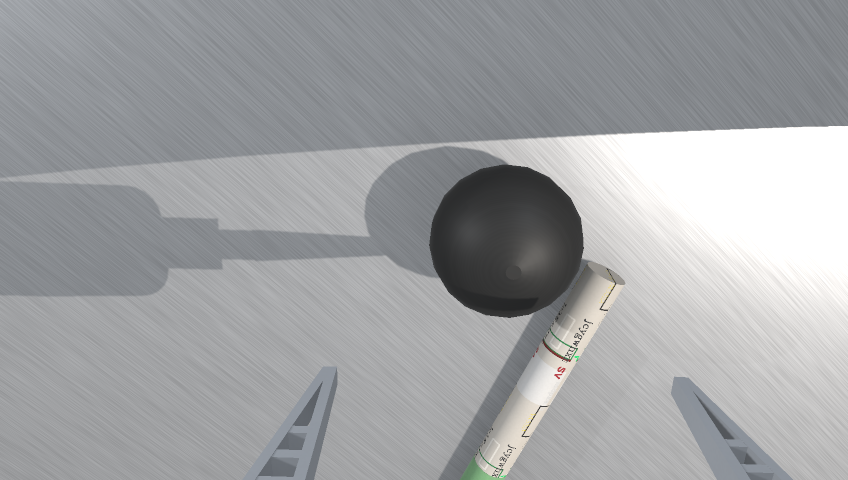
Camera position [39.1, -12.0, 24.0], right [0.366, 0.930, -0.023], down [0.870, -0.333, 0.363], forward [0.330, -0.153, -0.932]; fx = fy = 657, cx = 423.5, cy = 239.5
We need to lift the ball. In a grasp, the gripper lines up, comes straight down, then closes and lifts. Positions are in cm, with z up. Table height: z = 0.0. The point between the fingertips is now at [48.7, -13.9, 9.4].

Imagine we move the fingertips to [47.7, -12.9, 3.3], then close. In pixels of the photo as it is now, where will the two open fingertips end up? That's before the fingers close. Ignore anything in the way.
[379, 242] and [636, 249]

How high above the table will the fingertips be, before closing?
3.3 cm

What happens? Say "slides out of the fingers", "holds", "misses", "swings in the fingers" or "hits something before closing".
holds

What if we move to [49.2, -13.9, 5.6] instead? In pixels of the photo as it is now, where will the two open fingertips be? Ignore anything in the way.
[360, 319] and [636, 327]

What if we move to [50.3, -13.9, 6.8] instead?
[370, 369] and [656, 378]

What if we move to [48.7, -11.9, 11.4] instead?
[405, 397] and [791, 409]

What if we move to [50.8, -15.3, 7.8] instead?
[331, 416] and [625, 425]

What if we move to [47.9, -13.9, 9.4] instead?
[324, 350] and [664, 360]

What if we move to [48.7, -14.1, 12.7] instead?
[305, 464] and [713, 477]

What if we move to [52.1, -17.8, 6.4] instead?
[283, 444] and [548, 453]
